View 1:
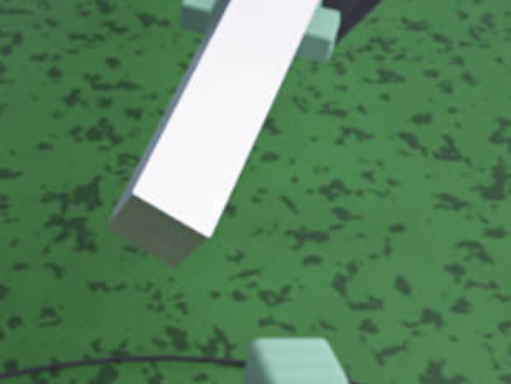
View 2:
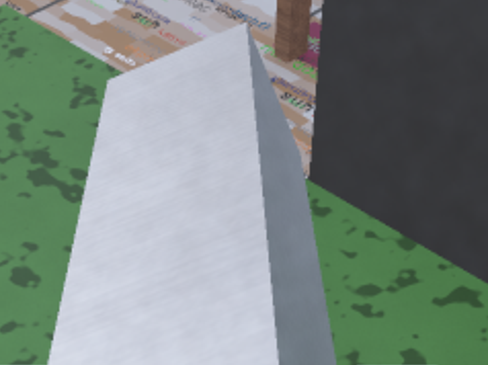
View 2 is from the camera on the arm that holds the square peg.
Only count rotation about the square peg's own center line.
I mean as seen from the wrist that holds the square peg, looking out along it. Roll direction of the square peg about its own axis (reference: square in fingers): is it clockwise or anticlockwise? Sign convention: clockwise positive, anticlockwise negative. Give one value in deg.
-23
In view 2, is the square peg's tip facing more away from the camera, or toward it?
away
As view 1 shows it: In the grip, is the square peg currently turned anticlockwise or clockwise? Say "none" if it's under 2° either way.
clockwise
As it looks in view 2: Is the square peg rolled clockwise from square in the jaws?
no
